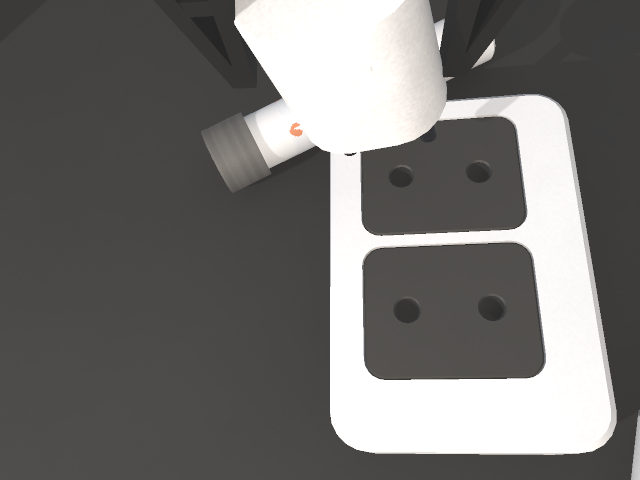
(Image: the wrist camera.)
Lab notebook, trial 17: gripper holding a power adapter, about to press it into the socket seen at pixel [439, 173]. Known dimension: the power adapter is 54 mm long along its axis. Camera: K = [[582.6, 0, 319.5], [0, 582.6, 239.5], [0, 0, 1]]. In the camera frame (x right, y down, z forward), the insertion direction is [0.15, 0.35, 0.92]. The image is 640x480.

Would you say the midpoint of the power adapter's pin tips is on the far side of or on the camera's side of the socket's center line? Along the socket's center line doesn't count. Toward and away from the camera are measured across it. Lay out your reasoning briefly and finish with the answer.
Bottom at (389, 142), socket at (439, 173)
Gap along the axis ≈ 8.0 mm
Pushed straight in, it lands at (390, 158)
Its miss has a component of 16.3 px away from the camera
Scale that way ≈ 3.53 px/mm
Offset = 16.3 / 3.53 = 4.6 mm
=> far side
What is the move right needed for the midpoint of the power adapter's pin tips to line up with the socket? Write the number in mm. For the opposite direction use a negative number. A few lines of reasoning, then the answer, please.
Bottom at (389, 142), socket at (439, 173)
Gap along the axis ≈ 8.0 mm
Pushed straight in, it lands at (390, 158)
Its miss has a component of 49.4 px left
Scale that way ≈ 4.02 px/mm
Offset = 49.4 / 4.02 = 12.3 mm
=> +12.3
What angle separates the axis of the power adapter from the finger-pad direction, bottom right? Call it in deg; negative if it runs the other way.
+14
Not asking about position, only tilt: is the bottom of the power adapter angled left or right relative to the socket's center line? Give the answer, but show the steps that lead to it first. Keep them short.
Bottom at (389, 142)
30 mm back along its center line: (357, 67)
If it were straight, that would be at (382, 64)
The difference has a component of 25.3 px left
At about 5.11 px/mm, that's 25.3 / 5.11 = 5.0 mm
Its rear end leans asin(5.0 / 30) = 10° that way, so its bottom points right
=> right
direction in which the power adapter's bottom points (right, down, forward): [0.31, 0.35, 0.88]
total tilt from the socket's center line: 10°
